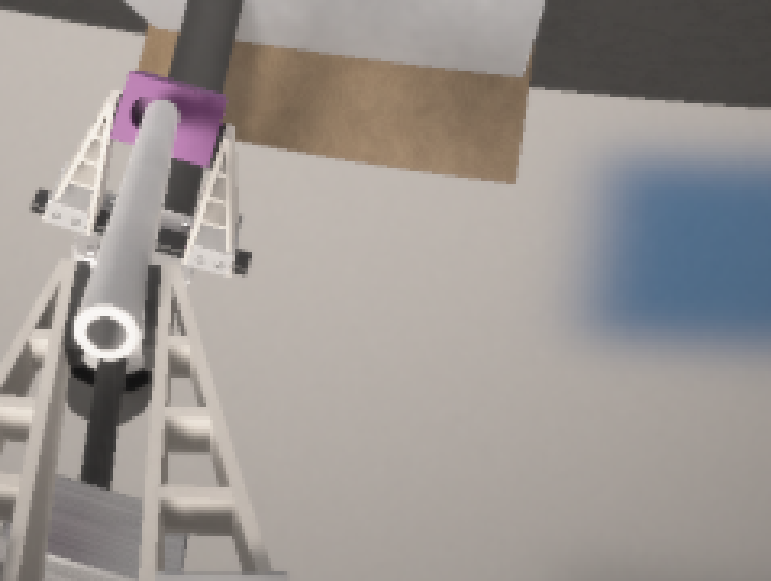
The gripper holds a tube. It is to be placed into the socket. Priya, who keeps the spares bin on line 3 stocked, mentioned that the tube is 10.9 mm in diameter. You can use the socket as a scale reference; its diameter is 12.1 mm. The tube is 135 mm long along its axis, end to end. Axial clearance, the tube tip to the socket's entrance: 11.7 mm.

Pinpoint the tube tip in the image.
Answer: (162, 115)

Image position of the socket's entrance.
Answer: (148, 114)

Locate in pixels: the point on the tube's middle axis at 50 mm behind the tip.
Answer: (148, 167)

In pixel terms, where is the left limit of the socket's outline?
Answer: (130, 113)

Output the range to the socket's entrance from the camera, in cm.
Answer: 27.6 cm

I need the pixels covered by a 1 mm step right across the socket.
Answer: 3.0

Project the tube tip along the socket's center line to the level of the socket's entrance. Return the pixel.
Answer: (164, 113)

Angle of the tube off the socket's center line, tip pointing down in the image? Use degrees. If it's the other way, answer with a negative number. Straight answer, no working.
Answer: -12
